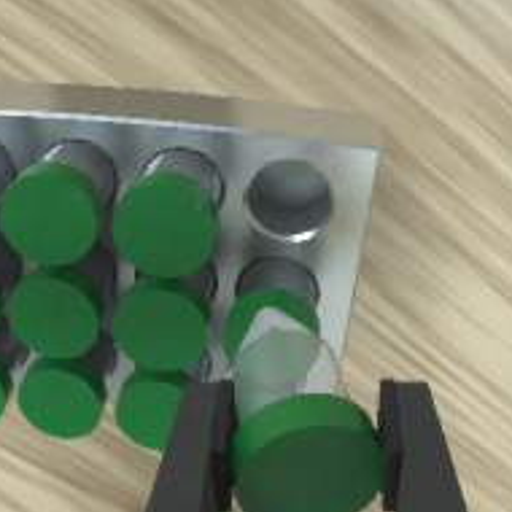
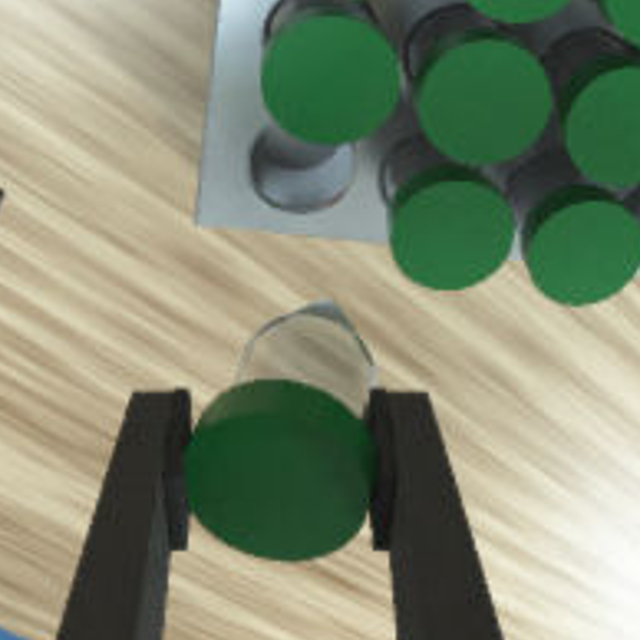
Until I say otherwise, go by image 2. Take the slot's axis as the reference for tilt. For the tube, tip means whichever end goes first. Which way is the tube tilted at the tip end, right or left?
Right
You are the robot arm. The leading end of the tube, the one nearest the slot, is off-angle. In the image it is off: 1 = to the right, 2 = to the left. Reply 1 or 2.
1
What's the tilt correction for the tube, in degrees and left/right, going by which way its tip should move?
12° left
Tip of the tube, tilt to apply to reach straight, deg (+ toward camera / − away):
5°
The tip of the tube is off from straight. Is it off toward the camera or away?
away
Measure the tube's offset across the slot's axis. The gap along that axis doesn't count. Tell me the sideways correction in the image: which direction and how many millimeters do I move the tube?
Left, 1 mm
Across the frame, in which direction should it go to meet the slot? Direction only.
left
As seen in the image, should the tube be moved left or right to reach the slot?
Left
